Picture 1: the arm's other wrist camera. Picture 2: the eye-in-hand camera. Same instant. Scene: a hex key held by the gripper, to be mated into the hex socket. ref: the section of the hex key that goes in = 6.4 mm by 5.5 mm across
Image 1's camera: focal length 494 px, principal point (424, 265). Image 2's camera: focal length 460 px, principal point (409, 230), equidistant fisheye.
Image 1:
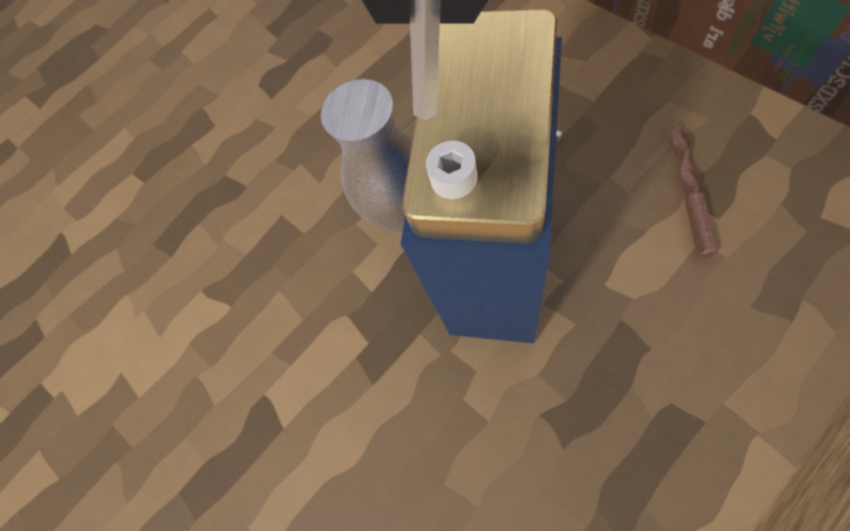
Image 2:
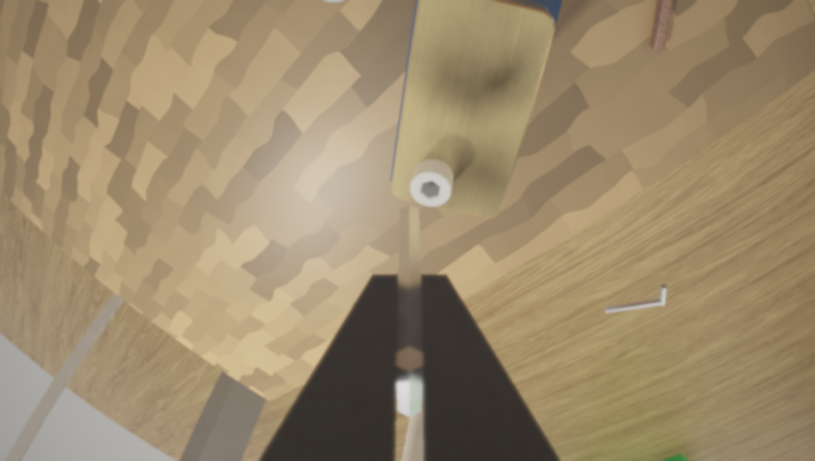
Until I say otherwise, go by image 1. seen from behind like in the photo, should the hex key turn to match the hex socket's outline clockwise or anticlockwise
clockwise
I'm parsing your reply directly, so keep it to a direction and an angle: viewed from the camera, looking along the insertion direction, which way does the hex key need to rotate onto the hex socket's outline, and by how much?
clockwise 8°
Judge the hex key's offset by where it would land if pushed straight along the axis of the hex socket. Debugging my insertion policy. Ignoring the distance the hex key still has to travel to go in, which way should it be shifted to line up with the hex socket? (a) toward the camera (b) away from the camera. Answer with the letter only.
a
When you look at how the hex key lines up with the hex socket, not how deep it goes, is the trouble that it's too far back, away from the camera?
Yes
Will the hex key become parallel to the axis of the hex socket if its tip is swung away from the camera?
no
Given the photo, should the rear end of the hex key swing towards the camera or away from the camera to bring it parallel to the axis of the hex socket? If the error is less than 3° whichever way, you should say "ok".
away
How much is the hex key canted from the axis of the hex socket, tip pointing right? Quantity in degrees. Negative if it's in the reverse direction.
-9
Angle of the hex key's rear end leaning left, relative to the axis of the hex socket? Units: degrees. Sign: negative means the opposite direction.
-9
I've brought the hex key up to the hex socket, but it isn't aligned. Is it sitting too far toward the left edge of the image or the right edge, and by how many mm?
The left edge, 3.2 mm
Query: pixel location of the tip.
(424, 110)
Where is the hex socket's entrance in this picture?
(450, 161)
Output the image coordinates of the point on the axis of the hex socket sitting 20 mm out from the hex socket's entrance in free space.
(440, 114)
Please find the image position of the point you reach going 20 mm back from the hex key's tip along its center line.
(425, 49)
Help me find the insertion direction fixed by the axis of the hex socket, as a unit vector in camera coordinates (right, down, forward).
[0.17, 0.35, 0.92]
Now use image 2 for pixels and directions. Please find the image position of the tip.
(409, 212)
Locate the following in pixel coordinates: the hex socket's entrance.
(430, 189)
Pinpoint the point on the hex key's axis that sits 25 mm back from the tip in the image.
(409, 274)
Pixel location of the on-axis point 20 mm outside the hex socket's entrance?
(421, 227)
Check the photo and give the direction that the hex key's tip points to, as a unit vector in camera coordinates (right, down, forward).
[0.00, -0.66, 0.75]
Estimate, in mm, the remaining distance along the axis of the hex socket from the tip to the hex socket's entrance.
18.0 mm
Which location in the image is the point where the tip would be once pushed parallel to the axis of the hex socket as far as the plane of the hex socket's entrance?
(418, 180)
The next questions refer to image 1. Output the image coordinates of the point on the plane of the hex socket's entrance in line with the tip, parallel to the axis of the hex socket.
(436, 152)
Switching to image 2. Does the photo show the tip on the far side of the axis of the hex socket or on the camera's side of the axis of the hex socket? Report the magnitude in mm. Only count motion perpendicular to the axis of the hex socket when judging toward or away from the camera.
2.6 mm to the camera's side
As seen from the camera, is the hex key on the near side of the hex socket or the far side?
near
